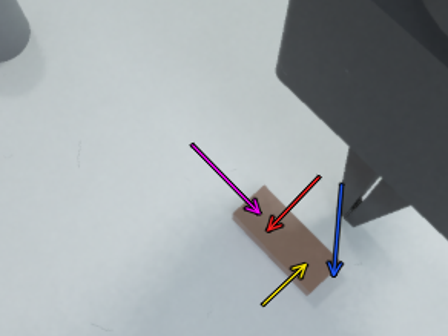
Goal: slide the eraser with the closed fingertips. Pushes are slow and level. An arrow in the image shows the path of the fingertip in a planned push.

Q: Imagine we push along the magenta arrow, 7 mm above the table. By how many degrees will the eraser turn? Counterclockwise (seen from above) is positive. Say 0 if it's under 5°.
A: 0
